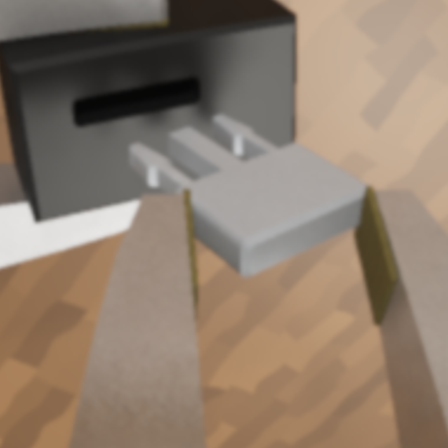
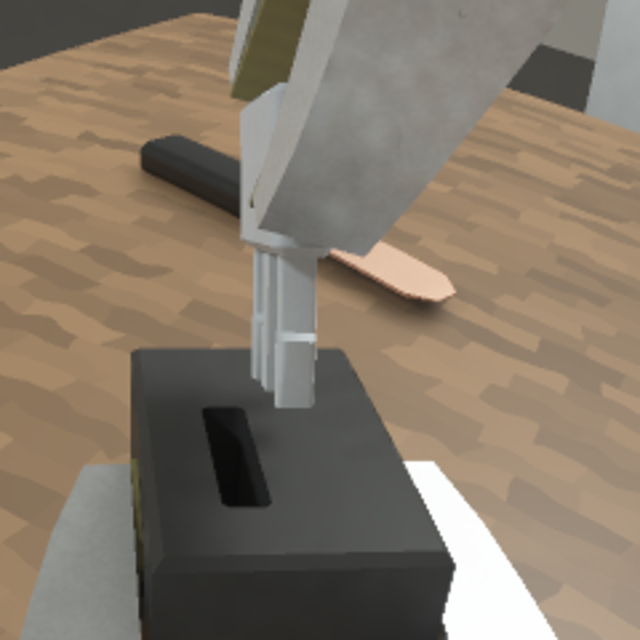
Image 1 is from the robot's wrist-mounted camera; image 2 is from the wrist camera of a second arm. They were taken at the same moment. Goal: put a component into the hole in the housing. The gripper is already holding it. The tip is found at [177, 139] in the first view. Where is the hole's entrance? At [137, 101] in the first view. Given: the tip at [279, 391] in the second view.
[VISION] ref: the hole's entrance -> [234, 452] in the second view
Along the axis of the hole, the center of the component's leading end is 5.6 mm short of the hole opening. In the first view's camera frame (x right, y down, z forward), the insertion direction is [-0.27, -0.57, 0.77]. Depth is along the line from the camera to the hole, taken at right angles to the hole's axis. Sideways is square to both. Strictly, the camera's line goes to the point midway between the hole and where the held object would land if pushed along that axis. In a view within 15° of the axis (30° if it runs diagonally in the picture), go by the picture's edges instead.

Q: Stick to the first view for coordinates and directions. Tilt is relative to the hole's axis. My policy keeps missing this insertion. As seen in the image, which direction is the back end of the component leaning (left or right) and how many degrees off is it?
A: Right, 13.9 degrees
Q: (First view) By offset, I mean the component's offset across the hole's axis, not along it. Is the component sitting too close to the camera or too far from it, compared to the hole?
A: Too far
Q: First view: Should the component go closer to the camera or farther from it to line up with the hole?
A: Closer
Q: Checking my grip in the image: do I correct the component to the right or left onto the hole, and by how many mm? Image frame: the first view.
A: Left, 1.9 mm
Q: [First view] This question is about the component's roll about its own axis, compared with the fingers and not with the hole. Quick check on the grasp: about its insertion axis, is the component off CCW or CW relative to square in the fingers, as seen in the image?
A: CCW
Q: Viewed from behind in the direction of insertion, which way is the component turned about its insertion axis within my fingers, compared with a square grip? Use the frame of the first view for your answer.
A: Anticlockwise
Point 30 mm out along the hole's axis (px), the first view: [194, 183]
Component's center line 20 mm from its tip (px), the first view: [248, 187]
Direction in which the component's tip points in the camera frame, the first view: [-0.52, -0.49, 0.70]
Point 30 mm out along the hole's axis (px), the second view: [248, 209]
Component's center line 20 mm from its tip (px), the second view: [283, 227]
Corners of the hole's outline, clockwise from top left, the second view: [200, 406], [243, 406], [273, 507], [222, 508]
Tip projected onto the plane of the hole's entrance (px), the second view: [276, 431]
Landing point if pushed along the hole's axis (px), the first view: [167, 125]
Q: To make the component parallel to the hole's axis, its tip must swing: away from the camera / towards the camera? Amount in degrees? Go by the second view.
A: 15.6° away
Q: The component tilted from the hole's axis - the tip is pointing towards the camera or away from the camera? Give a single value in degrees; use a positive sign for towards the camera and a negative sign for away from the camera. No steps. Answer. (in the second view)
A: 15.6
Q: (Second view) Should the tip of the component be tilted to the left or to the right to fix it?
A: The tip should be tilted to the left.
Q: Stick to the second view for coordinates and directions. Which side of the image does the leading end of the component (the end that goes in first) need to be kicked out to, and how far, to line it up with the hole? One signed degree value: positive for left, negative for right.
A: 2.8°
